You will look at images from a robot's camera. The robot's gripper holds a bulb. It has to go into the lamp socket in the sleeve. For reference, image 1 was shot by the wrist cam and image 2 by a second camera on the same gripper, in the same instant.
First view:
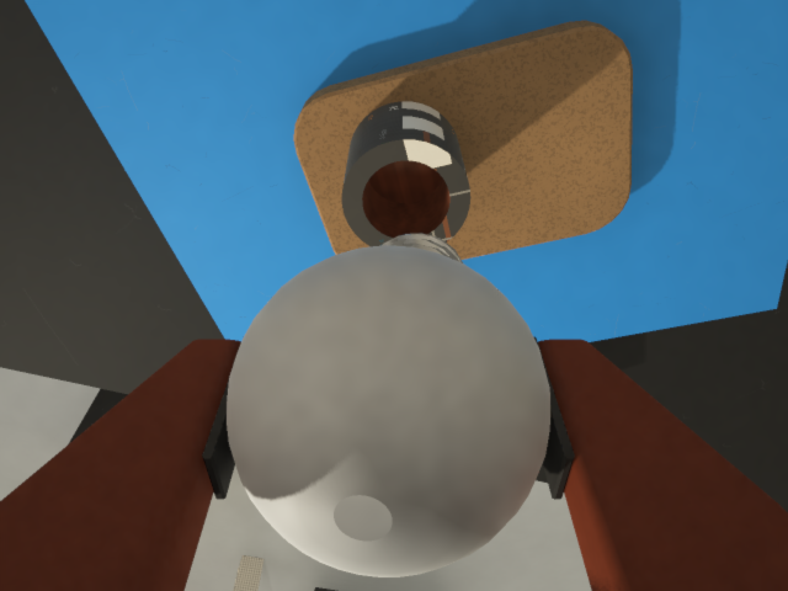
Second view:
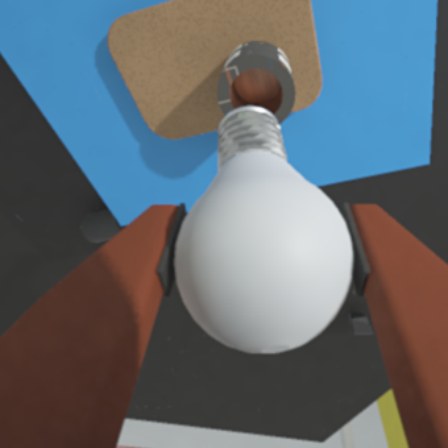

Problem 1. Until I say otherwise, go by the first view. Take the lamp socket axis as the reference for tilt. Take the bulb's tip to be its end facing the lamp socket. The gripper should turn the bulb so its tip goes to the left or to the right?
So the tip goes to the left.
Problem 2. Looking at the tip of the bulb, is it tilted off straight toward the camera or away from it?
Away
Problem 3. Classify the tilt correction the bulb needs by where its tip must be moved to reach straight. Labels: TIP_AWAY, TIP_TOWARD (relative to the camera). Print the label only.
TIP_TOWARD
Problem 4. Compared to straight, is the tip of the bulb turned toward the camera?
No
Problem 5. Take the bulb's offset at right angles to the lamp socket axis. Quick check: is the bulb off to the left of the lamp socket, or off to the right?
It's off to the right.
